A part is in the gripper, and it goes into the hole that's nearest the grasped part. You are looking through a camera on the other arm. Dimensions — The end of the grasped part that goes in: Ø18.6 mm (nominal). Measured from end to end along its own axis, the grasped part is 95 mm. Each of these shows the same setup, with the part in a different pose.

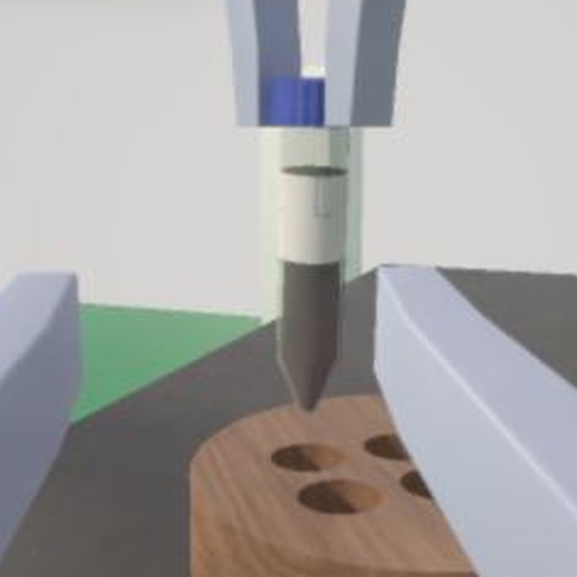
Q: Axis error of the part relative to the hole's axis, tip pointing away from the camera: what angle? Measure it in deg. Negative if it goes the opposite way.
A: 7
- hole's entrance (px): [308, 457]
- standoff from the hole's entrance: 13.9 mm

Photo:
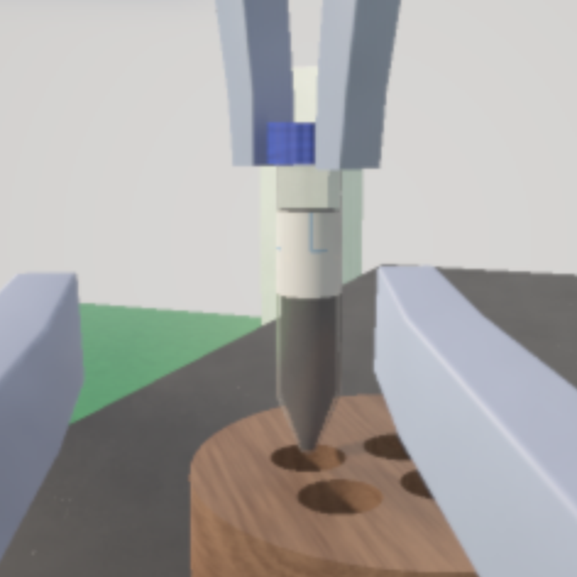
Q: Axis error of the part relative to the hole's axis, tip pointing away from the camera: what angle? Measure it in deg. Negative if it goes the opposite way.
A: 0
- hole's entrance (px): [308, 457]
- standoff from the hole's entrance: 2.1 mm

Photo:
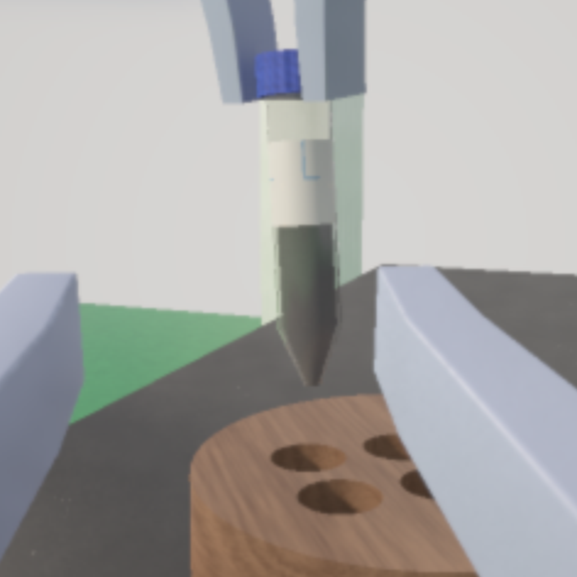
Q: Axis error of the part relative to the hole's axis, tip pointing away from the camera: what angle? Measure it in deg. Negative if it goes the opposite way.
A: -3
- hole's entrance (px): [308, 457]
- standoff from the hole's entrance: 21.3 mm
